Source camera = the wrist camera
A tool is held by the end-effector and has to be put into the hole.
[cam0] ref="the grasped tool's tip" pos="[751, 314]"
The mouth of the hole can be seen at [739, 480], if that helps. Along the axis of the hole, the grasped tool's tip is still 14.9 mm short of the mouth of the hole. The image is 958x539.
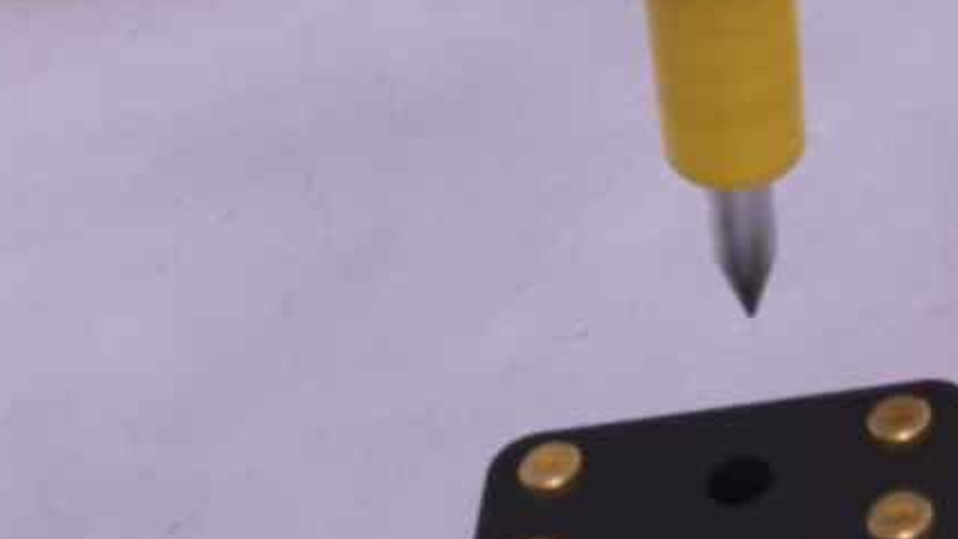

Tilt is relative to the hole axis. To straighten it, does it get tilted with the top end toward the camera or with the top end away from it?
Top away
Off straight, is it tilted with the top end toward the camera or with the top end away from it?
Top toward
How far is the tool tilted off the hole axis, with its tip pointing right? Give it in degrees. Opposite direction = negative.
-7
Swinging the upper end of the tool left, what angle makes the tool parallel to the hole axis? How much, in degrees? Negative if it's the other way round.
+7
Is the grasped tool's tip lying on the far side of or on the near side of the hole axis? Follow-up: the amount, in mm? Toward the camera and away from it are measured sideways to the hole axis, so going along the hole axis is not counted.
0 mm
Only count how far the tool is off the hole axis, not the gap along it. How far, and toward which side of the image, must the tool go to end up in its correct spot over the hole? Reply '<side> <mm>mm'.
left 4mm
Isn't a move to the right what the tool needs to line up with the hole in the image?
No
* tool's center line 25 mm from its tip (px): [726, 55]
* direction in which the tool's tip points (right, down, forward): [-0.02, 0.66, 0.75]
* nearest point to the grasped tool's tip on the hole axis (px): [691, 334]
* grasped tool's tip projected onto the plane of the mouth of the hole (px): [795, 461]
